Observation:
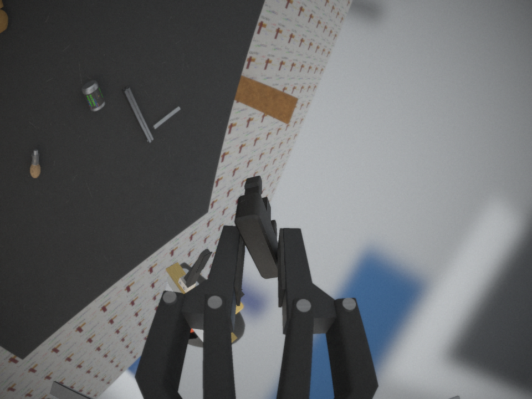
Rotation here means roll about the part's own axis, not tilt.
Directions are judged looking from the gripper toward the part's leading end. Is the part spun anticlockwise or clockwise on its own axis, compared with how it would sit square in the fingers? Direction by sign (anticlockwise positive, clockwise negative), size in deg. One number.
18

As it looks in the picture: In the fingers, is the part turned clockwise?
no

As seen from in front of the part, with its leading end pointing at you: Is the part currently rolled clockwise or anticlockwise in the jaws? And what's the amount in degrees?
clockwise, 18 degrees
